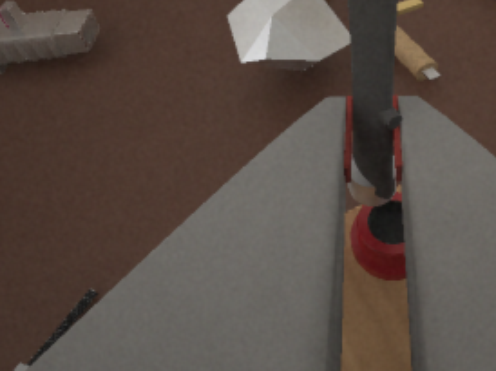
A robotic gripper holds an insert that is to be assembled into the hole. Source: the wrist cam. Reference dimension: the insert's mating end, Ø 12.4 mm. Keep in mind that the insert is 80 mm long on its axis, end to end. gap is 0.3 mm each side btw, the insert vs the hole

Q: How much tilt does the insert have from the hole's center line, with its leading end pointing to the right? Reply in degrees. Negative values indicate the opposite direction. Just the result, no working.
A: 0
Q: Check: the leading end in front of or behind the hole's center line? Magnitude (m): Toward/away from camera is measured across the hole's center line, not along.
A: 0.0026 m behind
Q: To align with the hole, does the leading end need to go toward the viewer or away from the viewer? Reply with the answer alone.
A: toward
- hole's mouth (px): (392, 221)
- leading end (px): (372, 186)
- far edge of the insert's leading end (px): (373, 167)
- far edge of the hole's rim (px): (392, 200)
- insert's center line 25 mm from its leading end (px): (372, 120)
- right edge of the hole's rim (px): (416, 221)
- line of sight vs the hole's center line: 31°
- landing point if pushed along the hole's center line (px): (373, 212)
